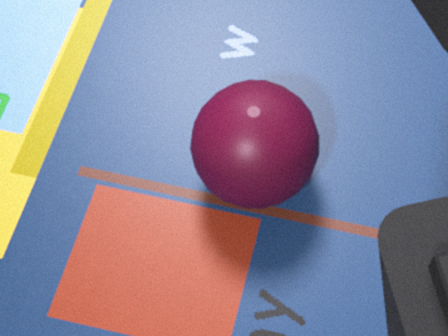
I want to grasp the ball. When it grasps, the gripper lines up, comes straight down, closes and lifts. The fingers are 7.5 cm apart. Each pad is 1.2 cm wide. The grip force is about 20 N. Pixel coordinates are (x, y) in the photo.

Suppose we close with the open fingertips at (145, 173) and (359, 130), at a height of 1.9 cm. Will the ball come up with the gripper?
Yes.
